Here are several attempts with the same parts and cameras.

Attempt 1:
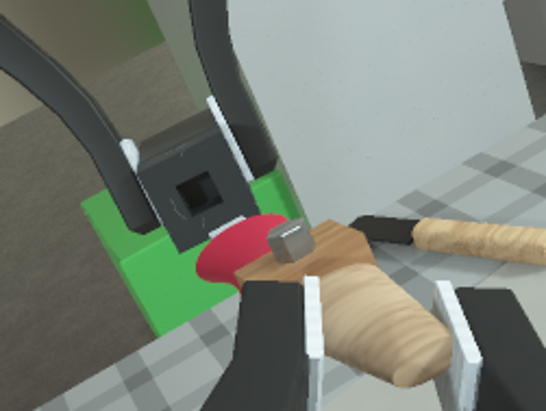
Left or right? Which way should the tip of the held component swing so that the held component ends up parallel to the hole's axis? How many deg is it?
right, 12°

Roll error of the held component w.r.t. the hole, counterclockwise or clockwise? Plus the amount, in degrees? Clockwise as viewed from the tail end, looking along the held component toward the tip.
clockwise, 1°

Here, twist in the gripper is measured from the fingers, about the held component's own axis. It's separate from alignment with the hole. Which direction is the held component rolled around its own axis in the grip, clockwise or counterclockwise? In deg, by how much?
counterclockwise, 27°

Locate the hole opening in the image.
(199, 194)

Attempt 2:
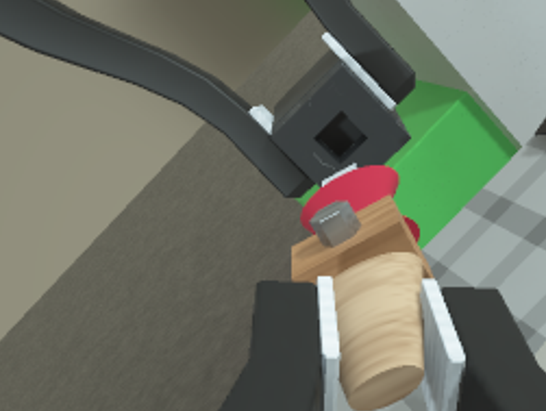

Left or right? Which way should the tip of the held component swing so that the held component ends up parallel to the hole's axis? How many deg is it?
0°

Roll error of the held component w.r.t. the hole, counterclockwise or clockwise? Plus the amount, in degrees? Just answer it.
clockwise, 15°

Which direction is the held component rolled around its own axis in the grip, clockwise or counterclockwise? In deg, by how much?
counterclockwise, 32°

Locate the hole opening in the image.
(340, 138)

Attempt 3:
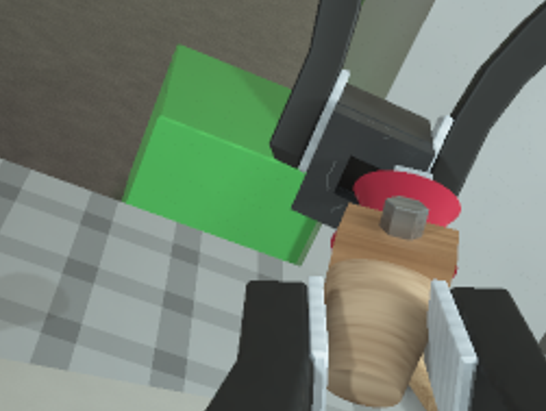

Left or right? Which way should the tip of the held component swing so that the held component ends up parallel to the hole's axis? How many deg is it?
left, 4°

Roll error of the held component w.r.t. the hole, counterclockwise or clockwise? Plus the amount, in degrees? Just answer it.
counterclockwise, 11°

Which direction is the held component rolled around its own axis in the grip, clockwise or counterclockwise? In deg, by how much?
clockwise, 9°

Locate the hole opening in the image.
(361, 183)

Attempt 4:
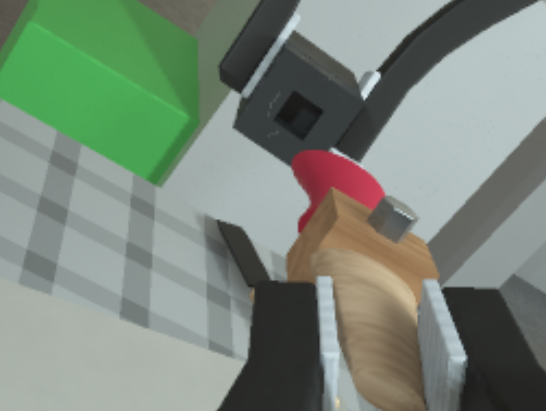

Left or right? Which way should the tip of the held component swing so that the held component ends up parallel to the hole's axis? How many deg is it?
right, 2°

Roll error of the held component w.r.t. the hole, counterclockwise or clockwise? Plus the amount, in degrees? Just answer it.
counterclockwise, 3°

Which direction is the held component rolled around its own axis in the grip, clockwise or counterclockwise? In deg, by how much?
clockwise, 30°

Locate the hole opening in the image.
(298, 115)

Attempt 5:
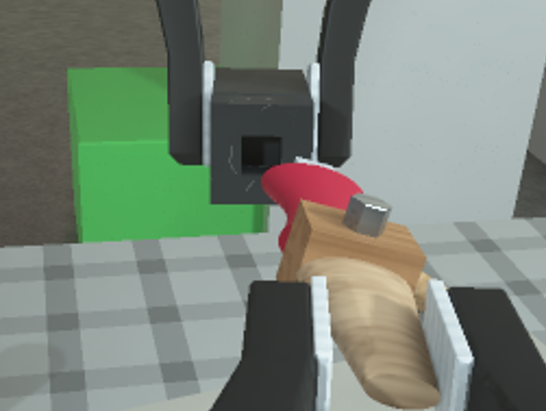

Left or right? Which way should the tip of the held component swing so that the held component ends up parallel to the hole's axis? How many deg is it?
right, 4°

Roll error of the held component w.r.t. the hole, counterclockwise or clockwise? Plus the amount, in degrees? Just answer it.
clockwise, 15°

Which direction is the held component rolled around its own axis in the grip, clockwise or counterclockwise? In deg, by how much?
clockwise, 15°

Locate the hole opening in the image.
(261, 155)

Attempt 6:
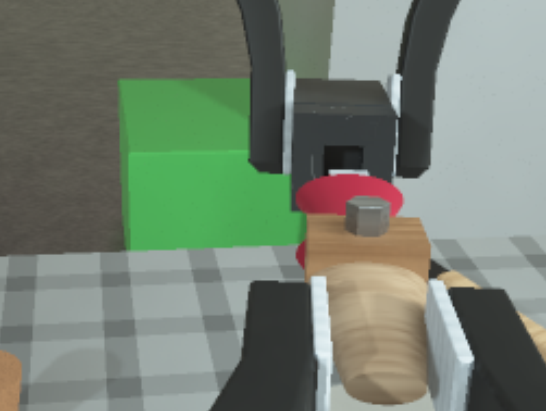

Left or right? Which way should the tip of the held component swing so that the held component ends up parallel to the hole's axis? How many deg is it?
0°

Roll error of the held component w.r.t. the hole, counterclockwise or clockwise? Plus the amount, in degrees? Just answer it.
0°

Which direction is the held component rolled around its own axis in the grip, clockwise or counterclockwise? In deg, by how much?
0°

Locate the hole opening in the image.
(342, 165)

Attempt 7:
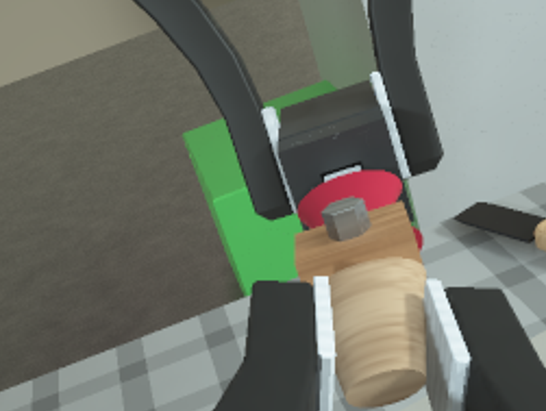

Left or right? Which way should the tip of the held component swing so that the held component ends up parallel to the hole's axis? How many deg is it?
0°

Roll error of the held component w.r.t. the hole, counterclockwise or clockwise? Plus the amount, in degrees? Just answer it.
0°

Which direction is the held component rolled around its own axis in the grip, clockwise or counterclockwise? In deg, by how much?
counterclockwise, 20°

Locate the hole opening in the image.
(346, 187)

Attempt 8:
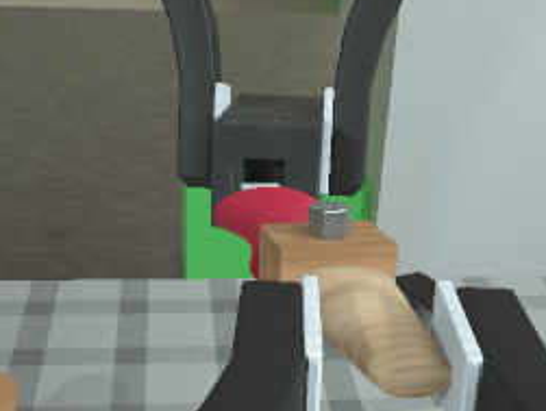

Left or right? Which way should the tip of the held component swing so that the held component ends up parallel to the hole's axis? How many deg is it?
right, 20°

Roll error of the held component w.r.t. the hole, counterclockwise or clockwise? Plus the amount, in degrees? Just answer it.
0°

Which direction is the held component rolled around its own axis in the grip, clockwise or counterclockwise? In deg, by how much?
0°

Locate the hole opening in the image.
(263, 179)
